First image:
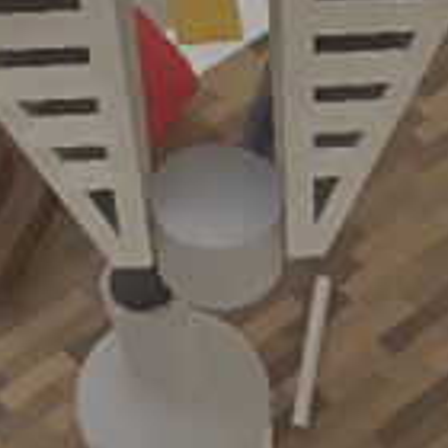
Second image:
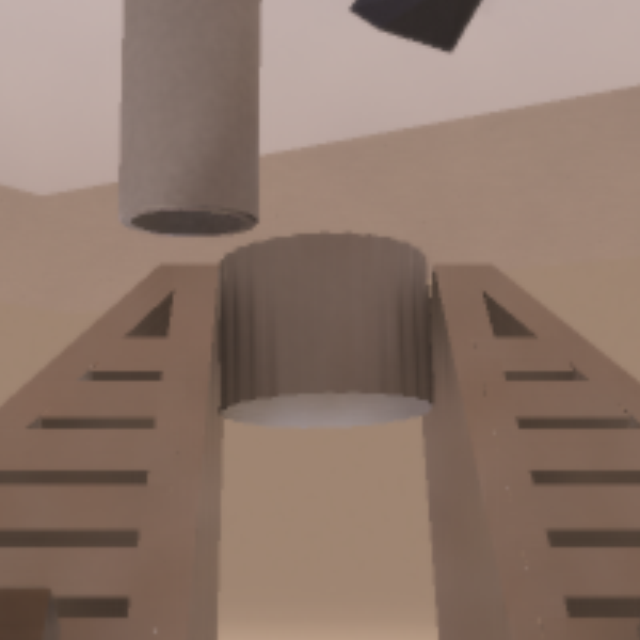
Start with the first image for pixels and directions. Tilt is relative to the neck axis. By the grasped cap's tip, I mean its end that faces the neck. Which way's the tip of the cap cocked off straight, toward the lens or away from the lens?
Toward
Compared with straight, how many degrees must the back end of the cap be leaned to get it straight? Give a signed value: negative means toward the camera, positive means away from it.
-6°
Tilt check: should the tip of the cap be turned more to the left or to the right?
right
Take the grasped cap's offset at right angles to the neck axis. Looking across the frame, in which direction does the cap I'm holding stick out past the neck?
To the right.
